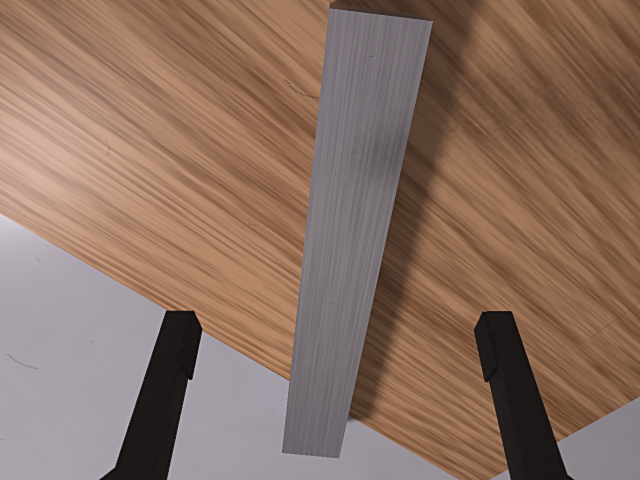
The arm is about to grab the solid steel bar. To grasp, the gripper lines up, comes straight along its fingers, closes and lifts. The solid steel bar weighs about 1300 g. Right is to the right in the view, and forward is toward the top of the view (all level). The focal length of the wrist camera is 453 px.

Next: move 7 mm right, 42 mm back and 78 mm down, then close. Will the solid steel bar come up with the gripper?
Yes

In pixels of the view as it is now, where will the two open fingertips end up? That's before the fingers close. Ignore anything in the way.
[269, 278] and [431, 278]

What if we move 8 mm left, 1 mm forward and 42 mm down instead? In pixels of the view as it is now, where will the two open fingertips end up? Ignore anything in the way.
[207, 238] and [422, 238]

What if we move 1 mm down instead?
[200, 316] and [476, 317]

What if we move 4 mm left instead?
[184, 319] and [463, 320]

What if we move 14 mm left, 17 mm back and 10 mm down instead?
[168, 337] and [410, 338]

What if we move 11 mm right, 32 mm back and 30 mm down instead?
[261, 331] and [469, 332]

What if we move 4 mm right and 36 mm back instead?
[226, 408] and [469, 411]

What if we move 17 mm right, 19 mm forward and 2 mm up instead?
[253, 266] and [563, 266]
